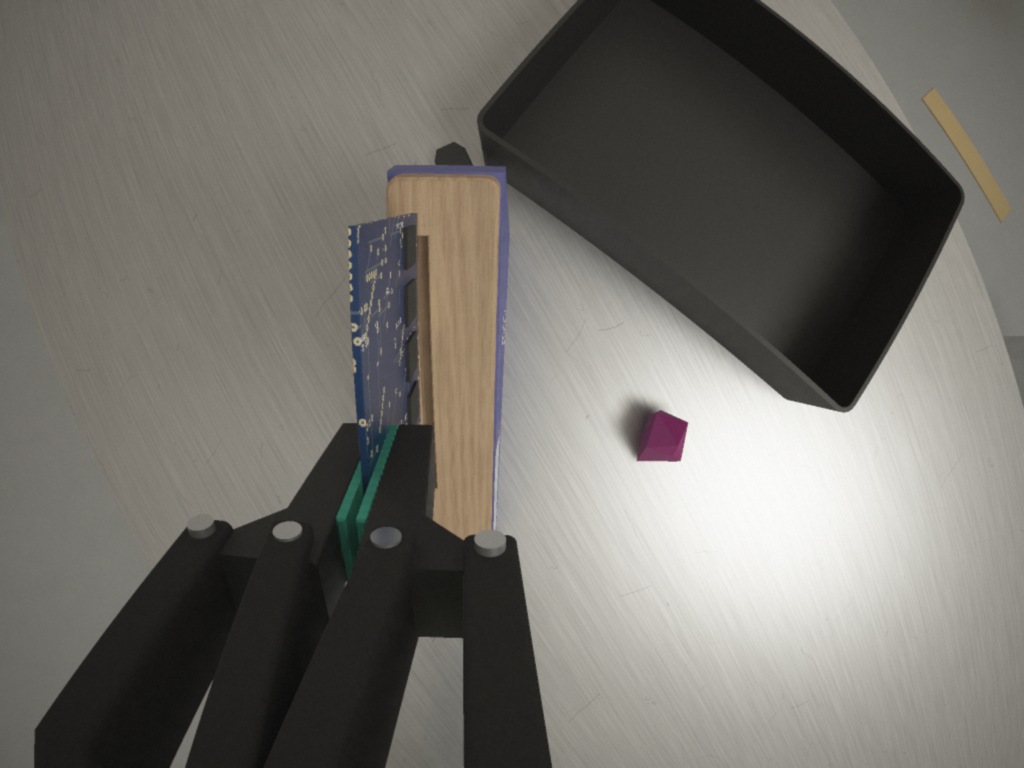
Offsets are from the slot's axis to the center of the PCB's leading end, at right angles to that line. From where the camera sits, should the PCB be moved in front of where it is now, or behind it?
behind
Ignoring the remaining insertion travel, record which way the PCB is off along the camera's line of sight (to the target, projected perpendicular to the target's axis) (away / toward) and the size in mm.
Toward, 14.7 mm
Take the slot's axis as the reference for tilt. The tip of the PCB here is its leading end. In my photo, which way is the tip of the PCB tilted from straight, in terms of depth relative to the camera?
Away from the camera
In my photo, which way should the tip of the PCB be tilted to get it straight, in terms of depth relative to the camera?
Toward the camera
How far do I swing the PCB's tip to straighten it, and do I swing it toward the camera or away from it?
13°, toward the camera
